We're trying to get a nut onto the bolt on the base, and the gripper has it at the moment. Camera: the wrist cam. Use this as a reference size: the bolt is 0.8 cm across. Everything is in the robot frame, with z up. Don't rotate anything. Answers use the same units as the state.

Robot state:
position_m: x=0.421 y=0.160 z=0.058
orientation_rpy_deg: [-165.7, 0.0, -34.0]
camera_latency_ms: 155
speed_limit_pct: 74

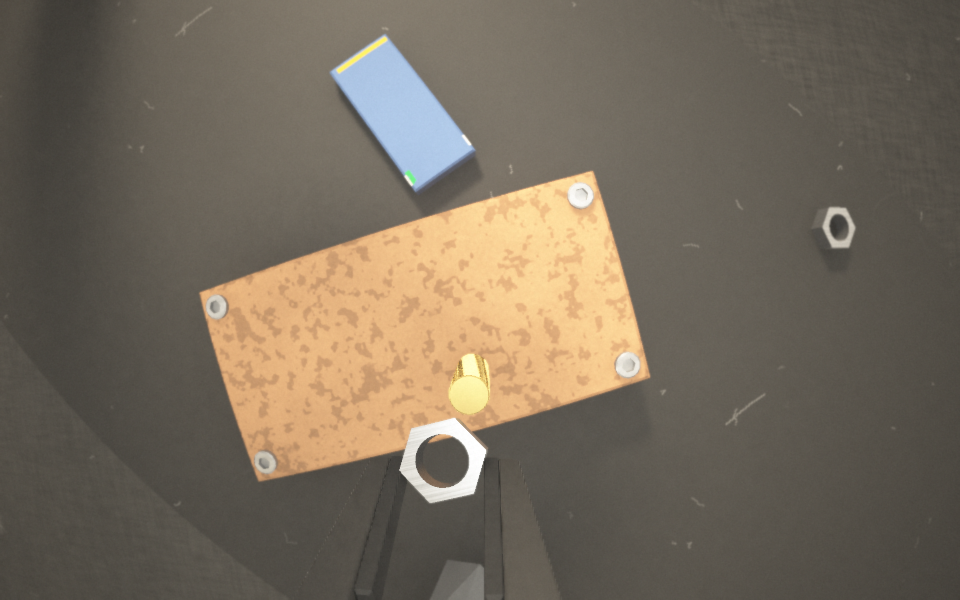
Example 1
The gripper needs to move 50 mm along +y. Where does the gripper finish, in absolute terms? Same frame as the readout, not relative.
x=0.421 y=0.210 z=0.058
